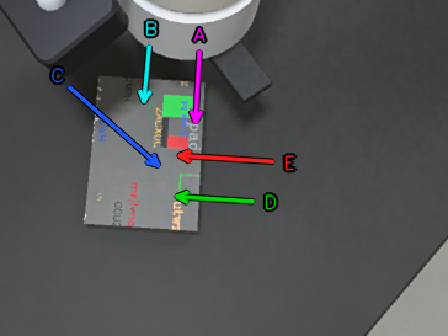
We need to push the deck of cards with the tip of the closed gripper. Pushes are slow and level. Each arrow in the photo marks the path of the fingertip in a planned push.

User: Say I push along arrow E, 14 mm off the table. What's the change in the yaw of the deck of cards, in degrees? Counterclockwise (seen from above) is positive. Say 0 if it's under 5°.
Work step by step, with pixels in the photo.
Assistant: The push goes from (272, 161) to (179, 155).
In the photo, it goes mostly left.
The center of mass is at (146, 154).
The push's line passes through the center of mass.
Pushing left, through the center of mass, slides it with almost no turn.
Answer: 0
